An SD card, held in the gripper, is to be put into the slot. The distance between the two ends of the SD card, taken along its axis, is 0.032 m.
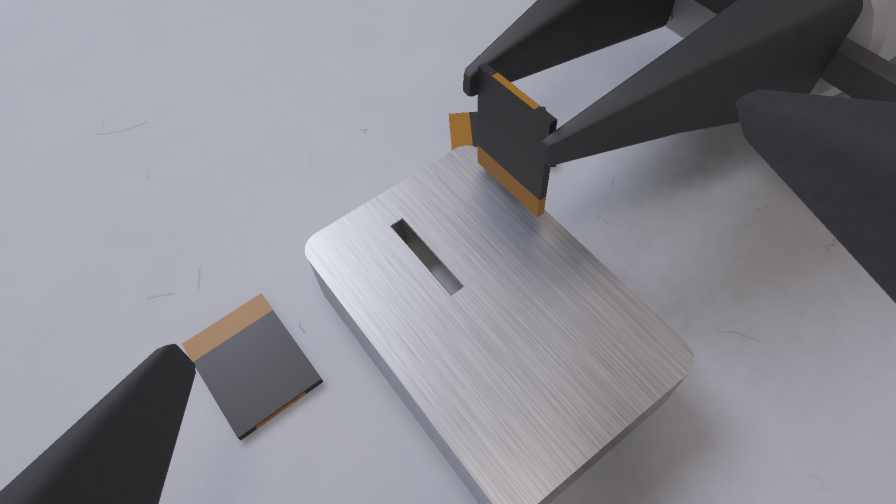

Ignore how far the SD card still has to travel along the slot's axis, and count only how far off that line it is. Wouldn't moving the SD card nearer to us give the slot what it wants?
Yes
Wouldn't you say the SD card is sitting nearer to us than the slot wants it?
No
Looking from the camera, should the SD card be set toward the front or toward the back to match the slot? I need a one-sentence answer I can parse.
It should be set toward the front.
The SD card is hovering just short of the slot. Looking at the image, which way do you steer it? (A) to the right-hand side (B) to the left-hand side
B
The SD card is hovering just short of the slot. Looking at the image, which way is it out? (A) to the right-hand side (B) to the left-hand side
A
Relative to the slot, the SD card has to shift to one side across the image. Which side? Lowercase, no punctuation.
left
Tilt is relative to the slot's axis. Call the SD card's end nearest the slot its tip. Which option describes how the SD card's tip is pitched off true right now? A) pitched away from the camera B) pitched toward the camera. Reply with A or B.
B
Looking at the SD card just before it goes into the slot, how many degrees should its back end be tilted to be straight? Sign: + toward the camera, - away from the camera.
+3°
